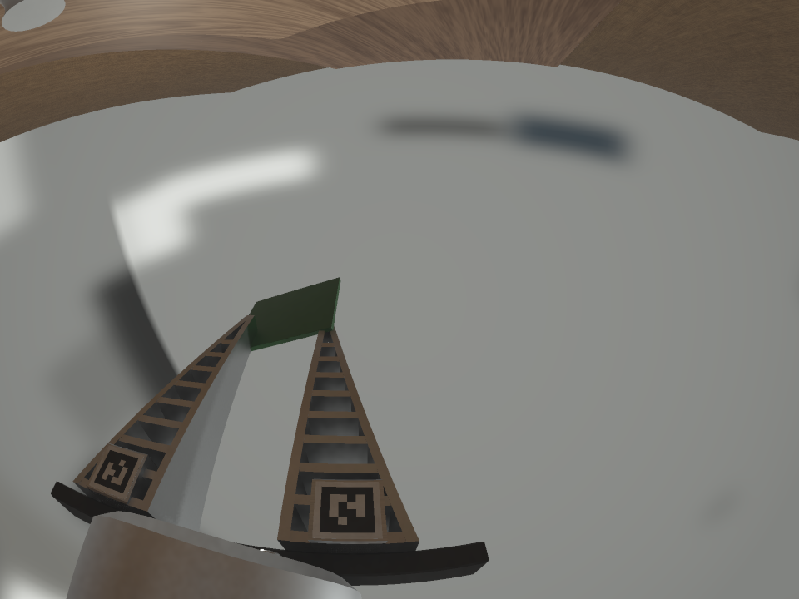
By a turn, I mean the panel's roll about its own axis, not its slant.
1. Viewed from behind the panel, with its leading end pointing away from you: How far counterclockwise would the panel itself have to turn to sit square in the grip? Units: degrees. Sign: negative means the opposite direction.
-18
